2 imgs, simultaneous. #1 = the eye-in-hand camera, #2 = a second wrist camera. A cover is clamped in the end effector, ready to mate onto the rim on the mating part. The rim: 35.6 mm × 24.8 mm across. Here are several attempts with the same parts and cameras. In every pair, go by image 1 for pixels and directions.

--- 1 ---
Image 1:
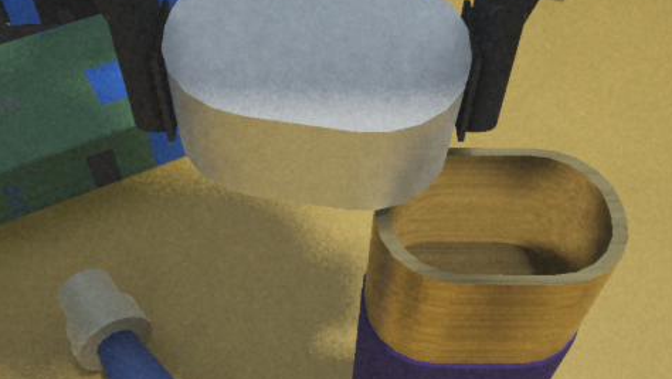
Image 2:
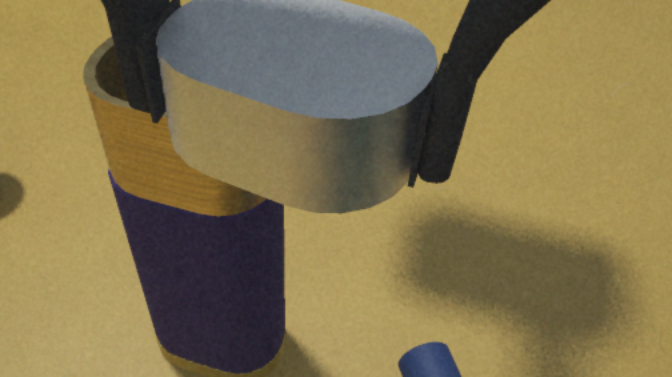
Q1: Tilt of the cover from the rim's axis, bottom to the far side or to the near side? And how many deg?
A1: far side, 4 deg
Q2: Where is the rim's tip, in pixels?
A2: [499, 211]

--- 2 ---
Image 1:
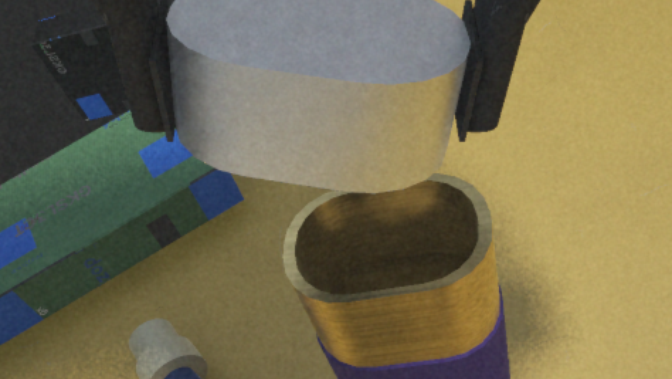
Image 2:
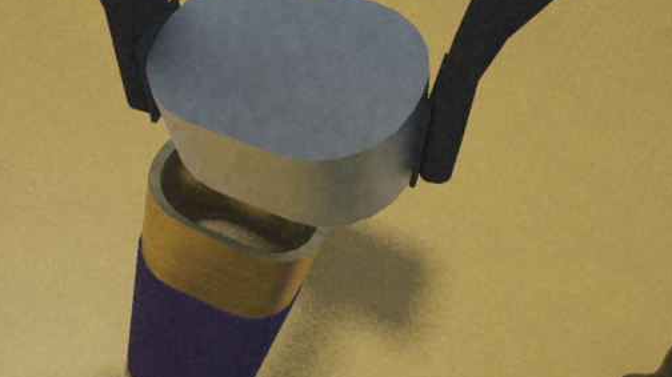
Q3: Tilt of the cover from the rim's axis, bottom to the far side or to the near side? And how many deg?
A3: near side, 7 deg
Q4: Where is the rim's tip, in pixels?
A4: [384, 235]

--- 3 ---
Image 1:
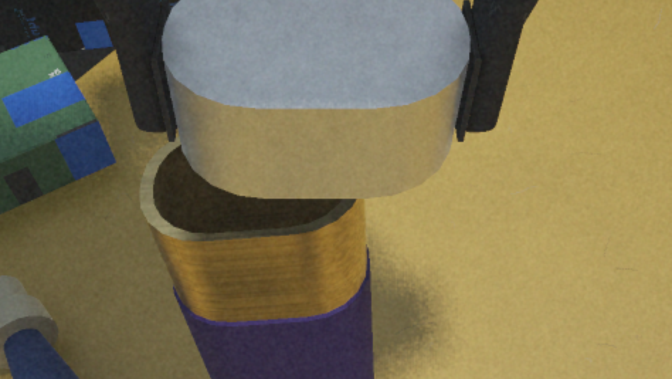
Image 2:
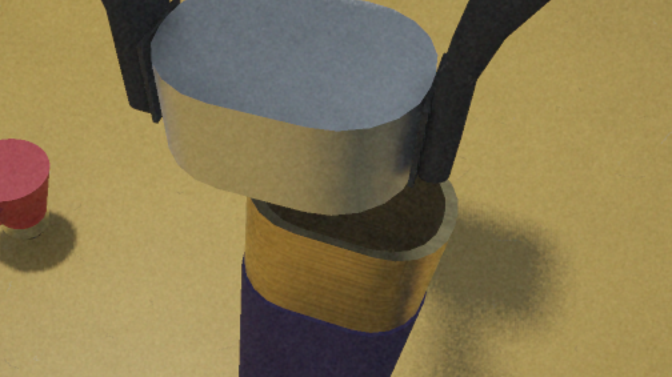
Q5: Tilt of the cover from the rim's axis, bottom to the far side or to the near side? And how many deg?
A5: far side, 1 deg
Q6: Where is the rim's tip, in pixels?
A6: [250, 177]
